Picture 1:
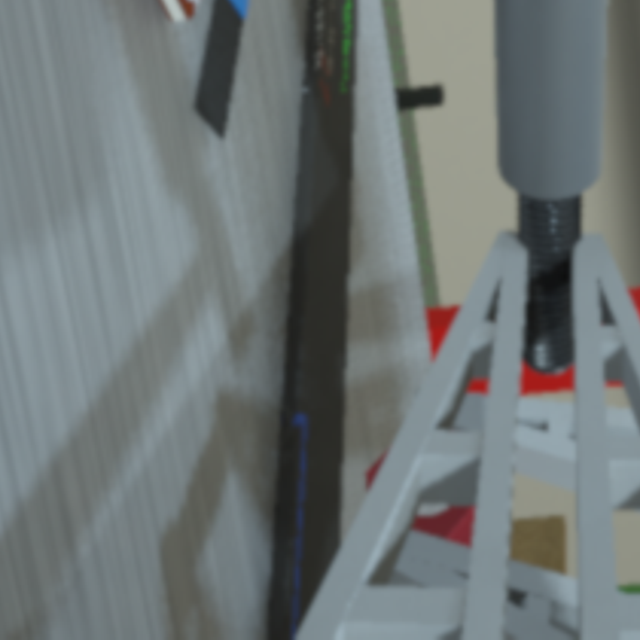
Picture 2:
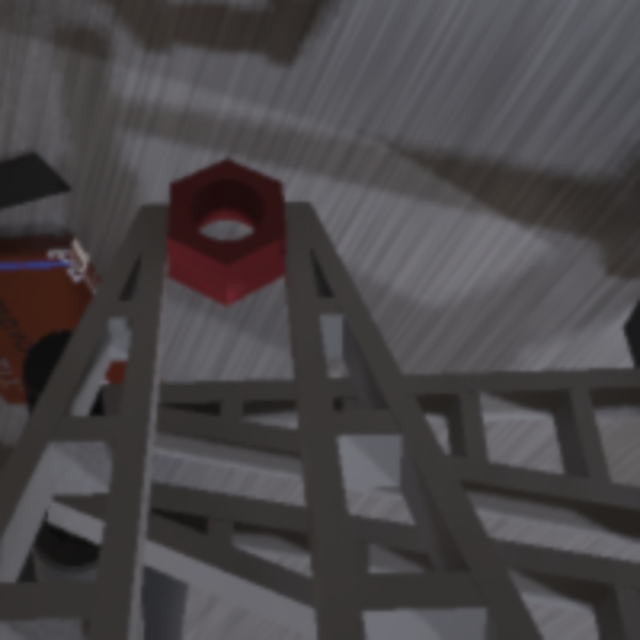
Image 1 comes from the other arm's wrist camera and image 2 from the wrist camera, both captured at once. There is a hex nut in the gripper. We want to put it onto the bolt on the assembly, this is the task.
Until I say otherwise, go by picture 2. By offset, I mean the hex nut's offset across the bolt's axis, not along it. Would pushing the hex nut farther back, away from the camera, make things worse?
Yes
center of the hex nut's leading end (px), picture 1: (427, 478)
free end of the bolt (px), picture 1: (549, 350)
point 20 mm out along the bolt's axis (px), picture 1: (549, 437)
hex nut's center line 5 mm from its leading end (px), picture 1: (429, 502)
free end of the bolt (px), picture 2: (59, 362)
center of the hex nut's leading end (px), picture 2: (226, 250)
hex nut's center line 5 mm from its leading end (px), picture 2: (226, 226)
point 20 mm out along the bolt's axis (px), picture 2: (45, 258)
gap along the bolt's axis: 2.4 mm
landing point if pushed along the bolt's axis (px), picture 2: (226, 261)
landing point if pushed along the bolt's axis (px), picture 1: (426, 467)
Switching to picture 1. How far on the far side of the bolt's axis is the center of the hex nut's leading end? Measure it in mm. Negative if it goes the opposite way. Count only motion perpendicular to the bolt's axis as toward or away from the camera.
-18.0
